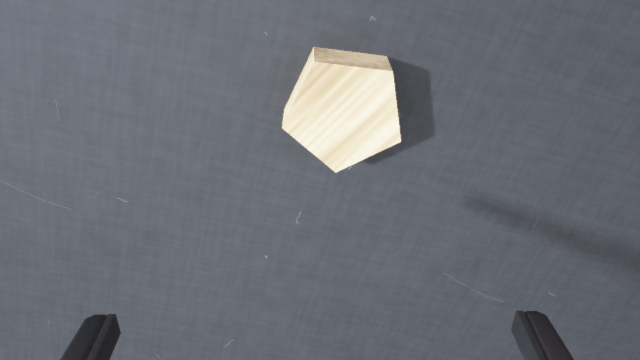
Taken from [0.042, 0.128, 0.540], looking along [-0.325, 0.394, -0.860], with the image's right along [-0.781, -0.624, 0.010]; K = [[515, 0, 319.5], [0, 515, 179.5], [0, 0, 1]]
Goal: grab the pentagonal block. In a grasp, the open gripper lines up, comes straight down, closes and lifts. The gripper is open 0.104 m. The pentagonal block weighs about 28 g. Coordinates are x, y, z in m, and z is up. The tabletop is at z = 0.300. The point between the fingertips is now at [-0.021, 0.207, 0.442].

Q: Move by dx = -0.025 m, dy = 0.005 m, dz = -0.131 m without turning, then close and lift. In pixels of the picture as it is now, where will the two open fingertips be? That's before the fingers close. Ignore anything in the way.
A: [245, 154] and [452, 153]

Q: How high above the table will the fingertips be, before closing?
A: 0.011 m

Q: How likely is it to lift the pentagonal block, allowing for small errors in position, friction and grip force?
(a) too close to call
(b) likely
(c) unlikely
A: c
